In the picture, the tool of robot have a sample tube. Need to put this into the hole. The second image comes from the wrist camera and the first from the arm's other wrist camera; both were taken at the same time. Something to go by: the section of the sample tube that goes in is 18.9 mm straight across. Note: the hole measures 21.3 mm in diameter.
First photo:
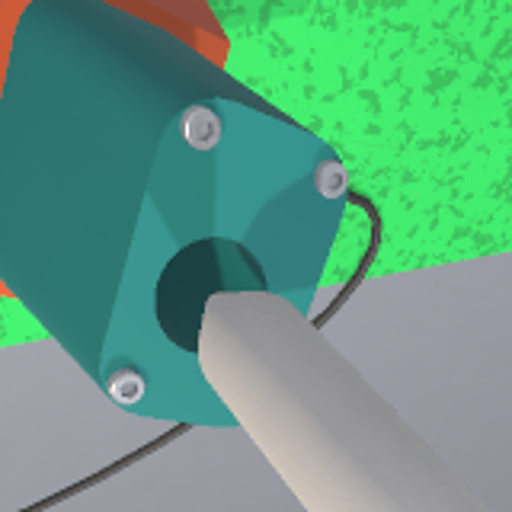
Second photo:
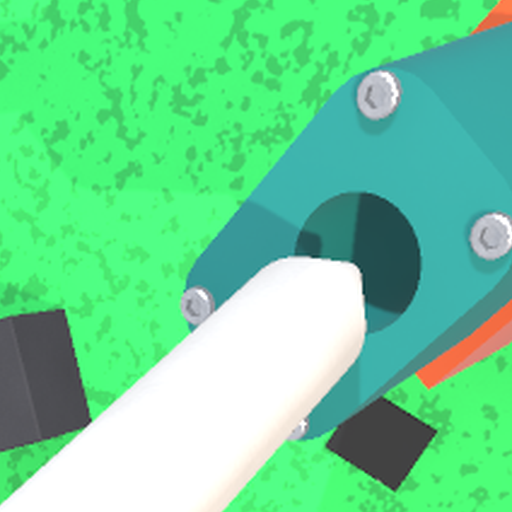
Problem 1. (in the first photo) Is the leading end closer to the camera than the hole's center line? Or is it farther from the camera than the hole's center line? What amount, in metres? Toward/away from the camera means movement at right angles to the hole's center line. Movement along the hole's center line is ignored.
Closer, 0.001 m
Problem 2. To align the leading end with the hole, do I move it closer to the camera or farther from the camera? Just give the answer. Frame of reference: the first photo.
Farther
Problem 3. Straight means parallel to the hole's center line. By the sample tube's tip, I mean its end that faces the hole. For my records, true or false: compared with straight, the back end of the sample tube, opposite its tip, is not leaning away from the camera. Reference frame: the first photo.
True
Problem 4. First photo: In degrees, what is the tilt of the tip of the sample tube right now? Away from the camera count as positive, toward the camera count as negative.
+8°
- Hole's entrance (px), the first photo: (212, 297)
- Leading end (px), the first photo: (219, 306)
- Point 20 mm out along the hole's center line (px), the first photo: (271, 350)
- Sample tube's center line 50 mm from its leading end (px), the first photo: (338, 444)
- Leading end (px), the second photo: (346, 277)
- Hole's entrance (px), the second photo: (355, 265)
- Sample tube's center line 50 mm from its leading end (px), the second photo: (198, 427)
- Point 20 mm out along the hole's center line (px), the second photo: (289, 300)
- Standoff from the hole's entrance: 0.004 m
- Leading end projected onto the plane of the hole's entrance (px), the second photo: (358, 270)
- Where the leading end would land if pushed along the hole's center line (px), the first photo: (207, 295)
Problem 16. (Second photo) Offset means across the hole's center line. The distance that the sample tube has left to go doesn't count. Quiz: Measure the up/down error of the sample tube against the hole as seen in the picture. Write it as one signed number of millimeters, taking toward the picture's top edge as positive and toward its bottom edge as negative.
-1 mm
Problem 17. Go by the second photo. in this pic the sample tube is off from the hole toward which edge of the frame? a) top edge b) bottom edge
b
